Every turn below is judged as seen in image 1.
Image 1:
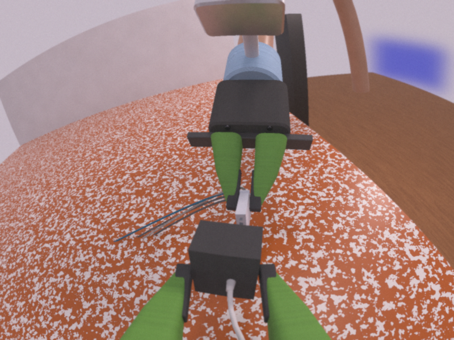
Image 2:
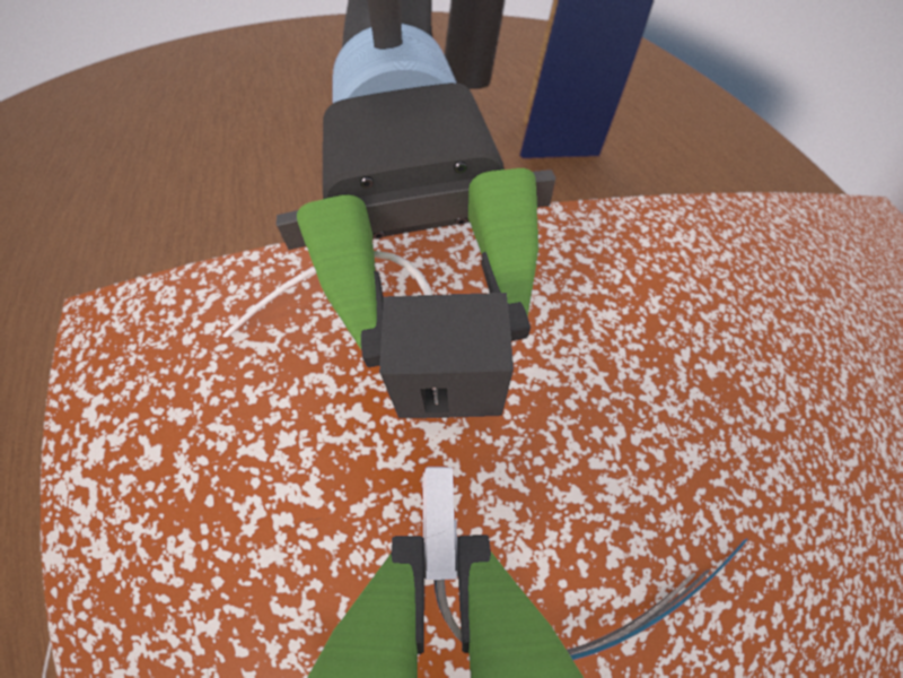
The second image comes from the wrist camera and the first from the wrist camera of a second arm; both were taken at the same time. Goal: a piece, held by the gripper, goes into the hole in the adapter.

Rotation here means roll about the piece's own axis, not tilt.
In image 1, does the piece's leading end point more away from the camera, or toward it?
toward
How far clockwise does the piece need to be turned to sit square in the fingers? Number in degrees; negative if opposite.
4
